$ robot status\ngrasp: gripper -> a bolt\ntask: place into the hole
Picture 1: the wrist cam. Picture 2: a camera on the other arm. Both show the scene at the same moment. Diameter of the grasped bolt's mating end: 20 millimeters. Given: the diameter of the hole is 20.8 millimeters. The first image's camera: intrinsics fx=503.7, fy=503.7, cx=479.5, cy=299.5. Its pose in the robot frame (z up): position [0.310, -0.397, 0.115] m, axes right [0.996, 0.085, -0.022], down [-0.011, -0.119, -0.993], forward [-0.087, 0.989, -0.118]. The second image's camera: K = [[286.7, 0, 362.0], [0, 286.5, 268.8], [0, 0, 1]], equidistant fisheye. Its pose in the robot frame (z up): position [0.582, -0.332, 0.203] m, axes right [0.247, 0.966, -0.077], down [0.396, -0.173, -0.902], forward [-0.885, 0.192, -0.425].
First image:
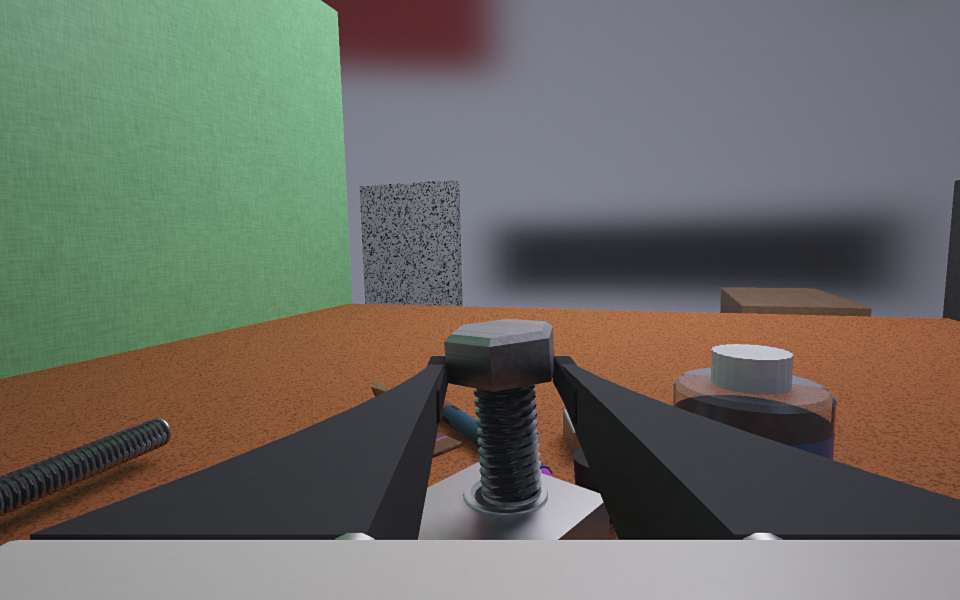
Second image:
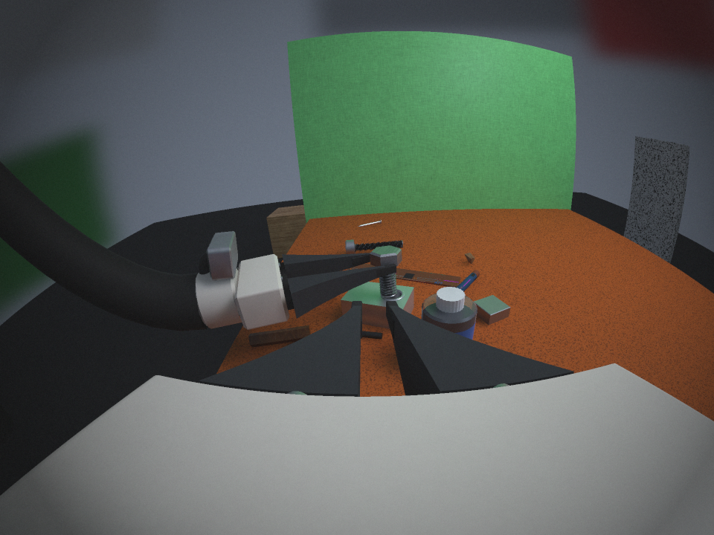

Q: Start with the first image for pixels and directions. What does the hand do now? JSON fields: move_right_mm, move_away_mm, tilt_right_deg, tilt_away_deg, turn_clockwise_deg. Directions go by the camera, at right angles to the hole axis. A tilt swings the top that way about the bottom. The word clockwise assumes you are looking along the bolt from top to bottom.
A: {"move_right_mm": -2.1, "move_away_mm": 5.8, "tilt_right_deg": 3, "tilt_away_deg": 0, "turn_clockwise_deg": 0}
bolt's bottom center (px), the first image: [511, 492]
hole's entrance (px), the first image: [505, 490]
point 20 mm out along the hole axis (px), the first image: [504, 433]
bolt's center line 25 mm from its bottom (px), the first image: [506, 418]
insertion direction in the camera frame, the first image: [0.02, 0.99, 0.12]
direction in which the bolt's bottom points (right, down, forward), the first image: [0.08, 0.99, 0.12]
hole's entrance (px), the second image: [392, 293]
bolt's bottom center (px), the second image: [388, 293]
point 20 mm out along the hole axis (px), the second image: [392, 278]
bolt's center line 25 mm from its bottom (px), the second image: [387, 274]
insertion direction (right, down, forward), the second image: [0.08, 0.90, 0.42]
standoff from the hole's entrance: 2.5 mm
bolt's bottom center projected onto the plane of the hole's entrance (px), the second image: [388, 295]
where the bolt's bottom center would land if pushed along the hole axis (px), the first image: [512, 499]
